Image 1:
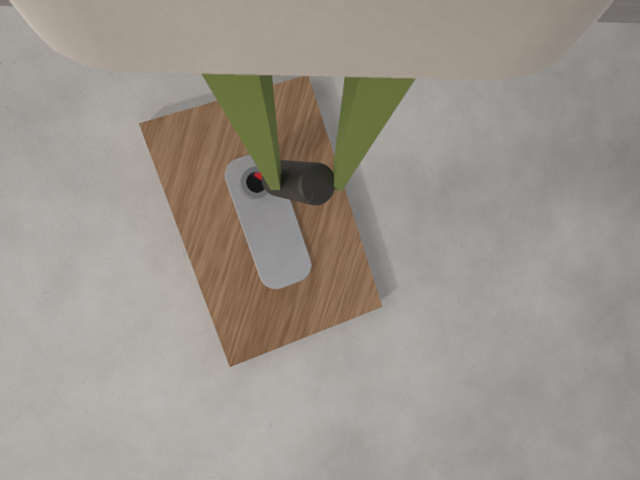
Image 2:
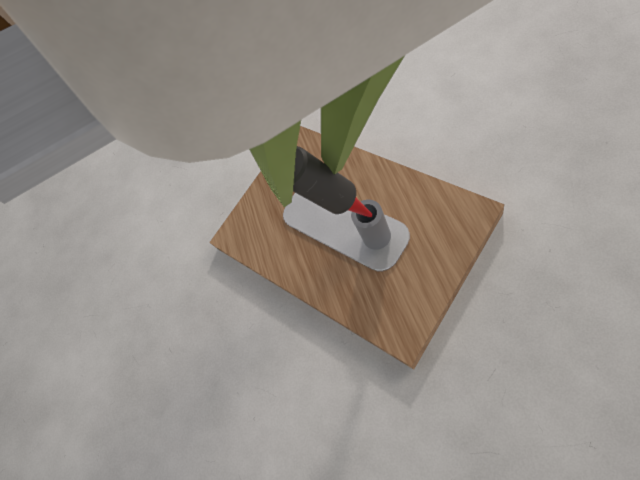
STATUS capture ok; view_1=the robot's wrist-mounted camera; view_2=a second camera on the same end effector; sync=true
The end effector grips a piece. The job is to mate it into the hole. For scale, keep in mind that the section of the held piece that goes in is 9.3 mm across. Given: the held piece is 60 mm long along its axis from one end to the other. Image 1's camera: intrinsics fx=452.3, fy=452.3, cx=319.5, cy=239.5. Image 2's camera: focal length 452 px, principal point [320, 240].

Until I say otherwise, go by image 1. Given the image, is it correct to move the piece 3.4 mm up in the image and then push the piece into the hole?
Not yet. That move goes the wrong way. Tilt the piece's tail end 17.7° left and 7.2° up in the image, pivoting on its leading end. Move the piece 3.4 mm down in the image. Then slide it straight in.
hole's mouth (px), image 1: [256, 182]
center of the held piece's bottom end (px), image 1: [256, 174]
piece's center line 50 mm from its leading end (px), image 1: [305, 182]
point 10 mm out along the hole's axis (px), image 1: [258, 180]
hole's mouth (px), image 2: [366, 213]
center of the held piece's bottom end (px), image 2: [370, 215]
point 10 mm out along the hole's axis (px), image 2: [362, 203]
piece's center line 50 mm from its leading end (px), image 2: [306, 175]
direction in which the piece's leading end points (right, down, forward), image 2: [0.58, 0.26, 0.77]
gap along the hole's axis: 2.3 mm
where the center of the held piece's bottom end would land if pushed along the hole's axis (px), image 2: [371, 217]
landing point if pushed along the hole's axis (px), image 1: [256, 175]
